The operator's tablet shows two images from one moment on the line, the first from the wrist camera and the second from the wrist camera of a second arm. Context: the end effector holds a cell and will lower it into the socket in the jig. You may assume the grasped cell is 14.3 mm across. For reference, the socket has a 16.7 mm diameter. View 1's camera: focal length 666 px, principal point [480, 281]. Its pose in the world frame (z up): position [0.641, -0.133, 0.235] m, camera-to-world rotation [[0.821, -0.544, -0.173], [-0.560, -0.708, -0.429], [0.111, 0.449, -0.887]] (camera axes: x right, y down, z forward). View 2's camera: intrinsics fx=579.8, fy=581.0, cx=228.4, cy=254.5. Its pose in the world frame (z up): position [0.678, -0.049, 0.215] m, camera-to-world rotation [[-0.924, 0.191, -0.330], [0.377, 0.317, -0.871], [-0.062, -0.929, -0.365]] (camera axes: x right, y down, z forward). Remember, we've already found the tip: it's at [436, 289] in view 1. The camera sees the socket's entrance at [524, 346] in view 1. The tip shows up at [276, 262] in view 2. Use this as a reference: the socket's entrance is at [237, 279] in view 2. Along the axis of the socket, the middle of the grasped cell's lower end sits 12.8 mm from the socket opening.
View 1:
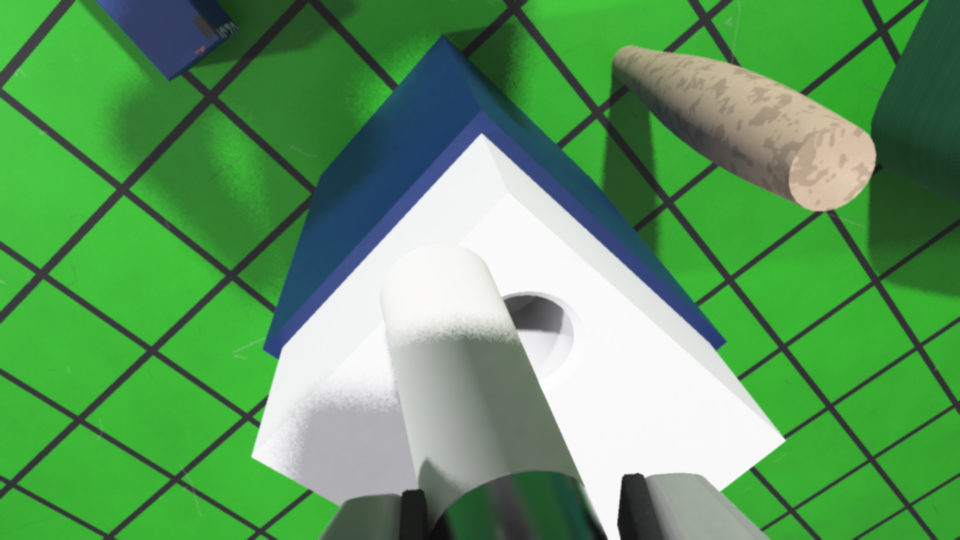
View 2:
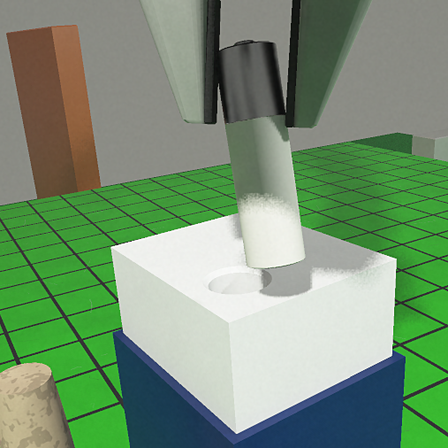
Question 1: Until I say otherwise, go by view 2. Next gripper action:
Swing the cell's tail end 6° to the right and 11° nearer to the camera, pivoting on its tip. Move the cell 10 mm to the left and 20 mm further from the camera. Then guide it straight in.
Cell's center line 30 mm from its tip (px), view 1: [499, 486]
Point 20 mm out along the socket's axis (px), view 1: [550, 429]
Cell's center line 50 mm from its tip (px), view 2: [244, 48]
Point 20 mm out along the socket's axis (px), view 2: [233, 211]
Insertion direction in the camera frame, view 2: [0.06, 0.93, 0.36]
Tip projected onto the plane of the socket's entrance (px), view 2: [277, 309]
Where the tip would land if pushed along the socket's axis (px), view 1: [431, 248]
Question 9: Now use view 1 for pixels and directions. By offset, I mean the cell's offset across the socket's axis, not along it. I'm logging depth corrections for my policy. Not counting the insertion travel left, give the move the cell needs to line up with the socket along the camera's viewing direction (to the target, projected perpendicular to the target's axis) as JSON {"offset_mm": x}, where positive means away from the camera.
{"offset_mm": 20}
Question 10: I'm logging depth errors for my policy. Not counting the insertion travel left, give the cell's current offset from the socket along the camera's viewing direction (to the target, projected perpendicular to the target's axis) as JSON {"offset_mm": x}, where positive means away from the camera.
{"offset_mm": -20}
